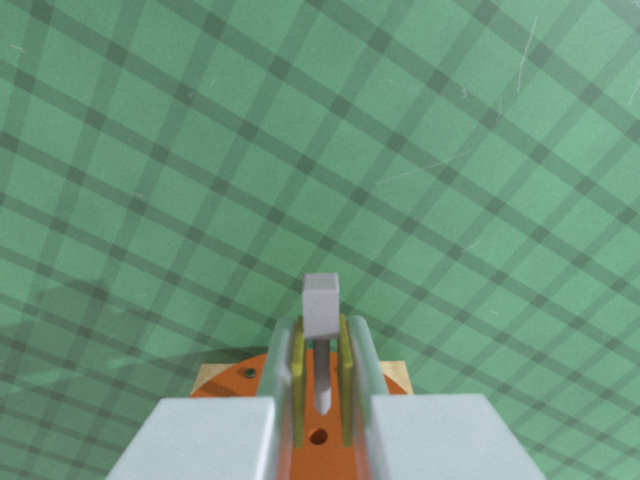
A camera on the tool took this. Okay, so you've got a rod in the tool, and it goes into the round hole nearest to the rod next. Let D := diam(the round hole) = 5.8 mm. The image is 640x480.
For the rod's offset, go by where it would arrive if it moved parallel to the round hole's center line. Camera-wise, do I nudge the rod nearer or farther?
nearer
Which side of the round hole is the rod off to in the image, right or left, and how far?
Right, 1.4 mm
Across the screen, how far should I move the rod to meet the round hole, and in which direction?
1.4 mm to the left
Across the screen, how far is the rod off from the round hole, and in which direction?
1.4 mm to the right
